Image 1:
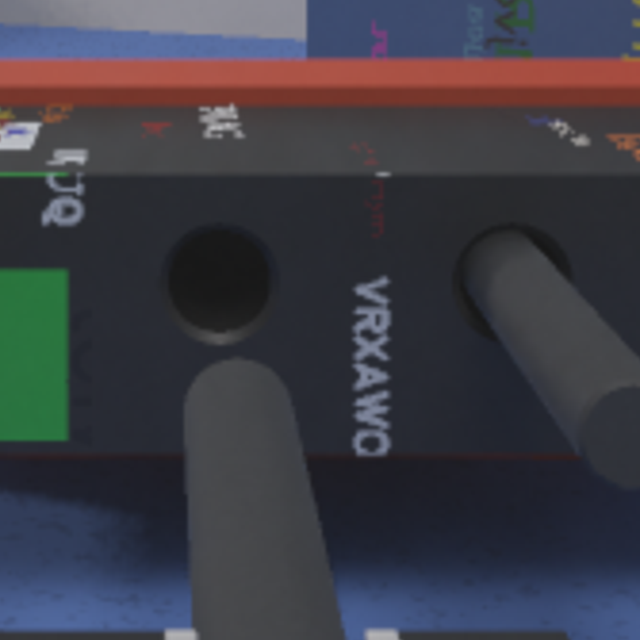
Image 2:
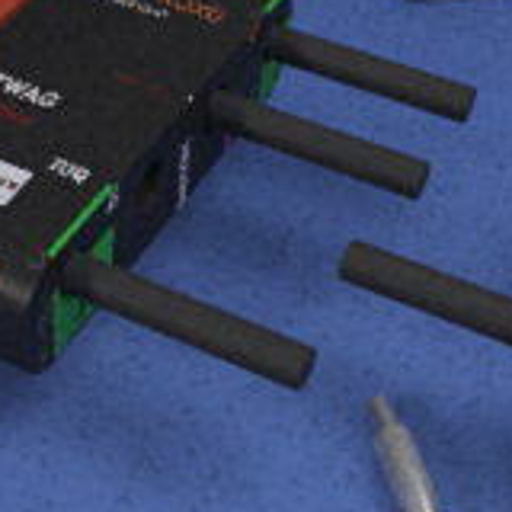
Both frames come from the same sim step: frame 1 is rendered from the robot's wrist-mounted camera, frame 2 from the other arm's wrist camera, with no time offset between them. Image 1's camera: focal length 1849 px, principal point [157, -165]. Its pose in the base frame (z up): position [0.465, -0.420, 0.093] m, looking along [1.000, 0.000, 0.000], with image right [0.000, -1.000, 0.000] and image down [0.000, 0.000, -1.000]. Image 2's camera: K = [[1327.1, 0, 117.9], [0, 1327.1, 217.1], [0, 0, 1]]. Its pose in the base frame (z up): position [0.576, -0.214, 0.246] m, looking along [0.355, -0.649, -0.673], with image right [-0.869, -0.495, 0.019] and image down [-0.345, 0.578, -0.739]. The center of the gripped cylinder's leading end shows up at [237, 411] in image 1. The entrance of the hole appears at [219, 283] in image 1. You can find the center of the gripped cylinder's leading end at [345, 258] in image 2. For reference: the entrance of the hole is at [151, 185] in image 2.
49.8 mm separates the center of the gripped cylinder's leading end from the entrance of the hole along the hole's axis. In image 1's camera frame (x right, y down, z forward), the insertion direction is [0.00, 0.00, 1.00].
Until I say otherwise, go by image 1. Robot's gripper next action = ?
It's lined up and straight, so slide it straight in.
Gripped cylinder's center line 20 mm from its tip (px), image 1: [248, 488]
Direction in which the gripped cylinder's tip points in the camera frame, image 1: [0.00, 0.00, 1.00]
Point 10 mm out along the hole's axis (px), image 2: [188, 199]
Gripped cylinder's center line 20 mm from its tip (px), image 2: [430, 291]
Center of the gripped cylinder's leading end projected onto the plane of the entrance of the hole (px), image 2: [151, 183]
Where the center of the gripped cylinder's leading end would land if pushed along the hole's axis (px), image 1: [219, 280]
